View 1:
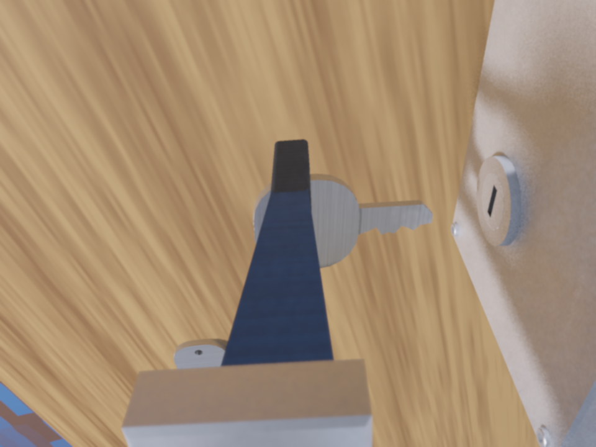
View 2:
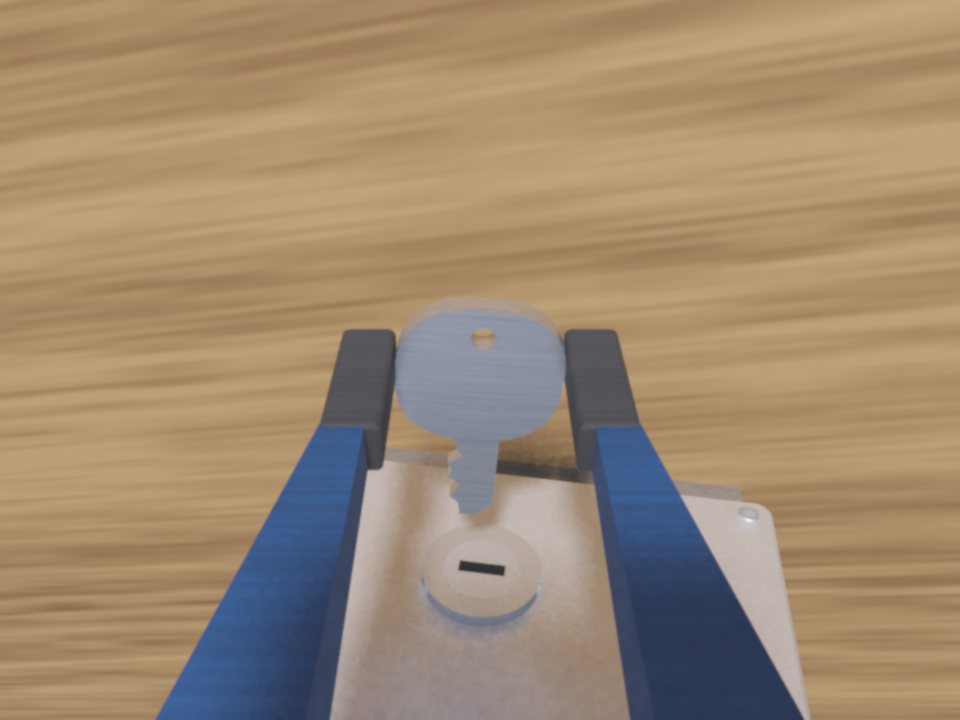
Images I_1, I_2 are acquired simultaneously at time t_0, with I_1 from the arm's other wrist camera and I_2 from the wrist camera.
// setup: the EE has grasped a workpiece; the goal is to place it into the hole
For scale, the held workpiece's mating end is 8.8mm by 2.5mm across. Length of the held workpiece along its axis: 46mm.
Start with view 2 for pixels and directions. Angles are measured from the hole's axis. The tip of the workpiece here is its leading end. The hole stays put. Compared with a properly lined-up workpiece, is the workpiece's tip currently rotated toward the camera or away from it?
The tip is rotated 3° away from the camera.
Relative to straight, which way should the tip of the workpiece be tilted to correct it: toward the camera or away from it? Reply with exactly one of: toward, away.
toward
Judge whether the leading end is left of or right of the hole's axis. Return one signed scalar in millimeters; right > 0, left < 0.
-3.4
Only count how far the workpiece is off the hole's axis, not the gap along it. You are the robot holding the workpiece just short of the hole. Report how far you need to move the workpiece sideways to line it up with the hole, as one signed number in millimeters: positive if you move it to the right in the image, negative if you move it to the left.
+3.4 mm
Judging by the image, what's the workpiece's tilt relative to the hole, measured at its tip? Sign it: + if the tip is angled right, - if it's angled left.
-2°
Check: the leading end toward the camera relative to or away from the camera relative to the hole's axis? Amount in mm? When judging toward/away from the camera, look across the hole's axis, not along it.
away, 0.1 mm
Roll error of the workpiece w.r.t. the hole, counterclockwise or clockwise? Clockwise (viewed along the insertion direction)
counterclockwise
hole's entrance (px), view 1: (492,201)
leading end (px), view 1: (430,216)
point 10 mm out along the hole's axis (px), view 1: (454,203)
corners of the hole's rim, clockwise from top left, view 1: (493,184), (497,190), (490,218), (487,211)
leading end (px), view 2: (466,509)
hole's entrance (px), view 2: (481,568)
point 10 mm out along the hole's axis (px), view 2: (483,532)
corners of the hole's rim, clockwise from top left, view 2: (459,560), (505,565), (504,576), (457,570)
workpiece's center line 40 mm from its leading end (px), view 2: (483,338)
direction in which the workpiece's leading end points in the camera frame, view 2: [-0.07, 0.78, 0.63]
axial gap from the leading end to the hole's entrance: 15.8 mm
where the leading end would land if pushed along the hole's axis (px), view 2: (464,567)
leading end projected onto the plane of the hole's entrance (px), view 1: (490,212)
